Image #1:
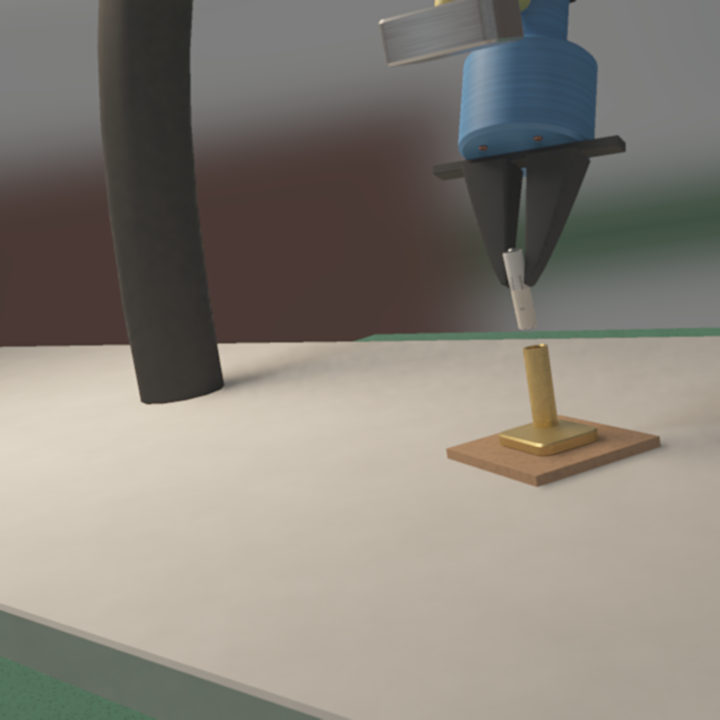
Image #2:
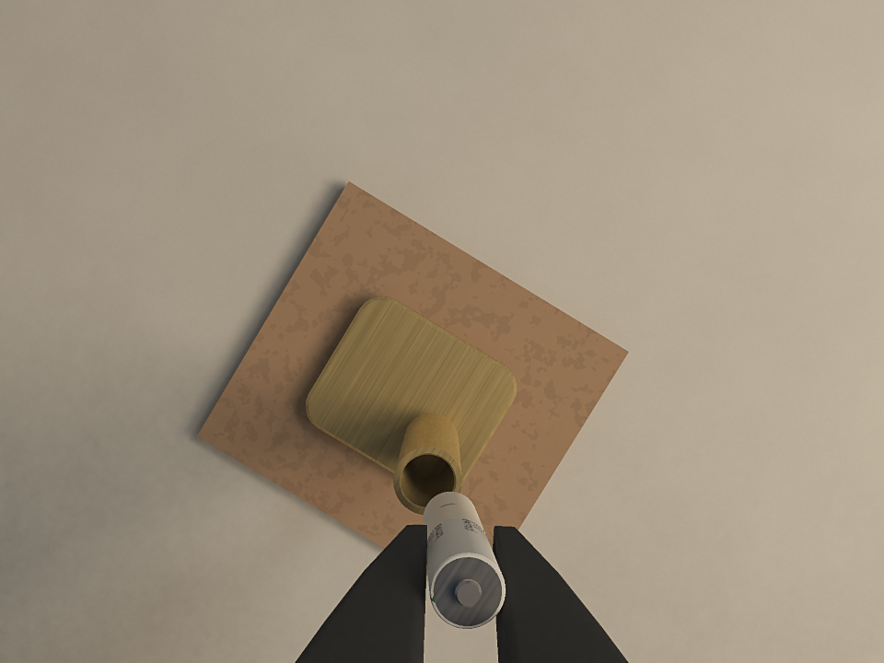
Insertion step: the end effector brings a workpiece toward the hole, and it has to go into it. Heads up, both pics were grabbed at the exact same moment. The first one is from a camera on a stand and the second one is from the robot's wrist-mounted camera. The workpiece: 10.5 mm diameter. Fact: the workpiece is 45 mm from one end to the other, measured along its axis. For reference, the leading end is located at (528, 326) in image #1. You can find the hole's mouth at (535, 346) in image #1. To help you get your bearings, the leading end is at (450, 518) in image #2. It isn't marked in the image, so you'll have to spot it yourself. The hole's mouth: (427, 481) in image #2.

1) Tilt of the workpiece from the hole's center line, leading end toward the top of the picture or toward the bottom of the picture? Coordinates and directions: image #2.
Down
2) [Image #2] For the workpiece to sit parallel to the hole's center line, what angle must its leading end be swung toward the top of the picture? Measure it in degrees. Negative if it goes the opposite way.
4
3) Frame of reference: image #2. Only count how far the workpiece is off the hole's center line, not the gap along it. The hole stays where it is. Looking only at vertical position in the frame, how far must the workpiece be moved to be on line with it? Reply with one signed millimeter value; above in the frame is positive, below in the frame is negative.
+4.6 mm
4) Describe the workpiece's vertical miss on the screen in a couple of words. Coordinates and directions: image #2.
Too far down
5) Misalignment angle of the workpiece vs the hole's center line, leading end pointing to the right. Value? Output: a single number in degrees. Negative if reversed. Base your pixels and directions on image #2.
-3
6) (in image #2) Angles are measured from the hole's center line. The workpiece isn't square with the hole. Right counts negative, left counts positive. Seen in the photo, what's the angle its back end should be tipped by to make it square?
3°
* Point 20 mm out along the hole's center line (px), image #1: (530, 312)
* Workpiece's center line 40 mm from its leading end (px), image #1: (513, 258)
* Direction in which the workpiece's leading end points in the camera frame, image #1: [0.23, 0.95, 0.20]
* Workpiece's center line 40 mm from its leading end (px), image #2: (465, 582)
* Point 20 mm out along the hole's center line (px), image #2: (425, 508)
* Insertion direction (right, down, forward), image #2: [0.00, -0.05, 1.00]
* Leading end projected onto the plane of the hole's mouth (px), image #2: (449, 503)
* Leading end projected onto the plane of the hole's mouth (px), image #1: (530, 345)
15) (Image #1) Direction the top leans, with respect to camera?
Toward the camera.
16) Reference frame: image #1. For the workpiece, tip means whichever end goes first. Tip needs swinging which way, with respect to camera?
Toward the camera.
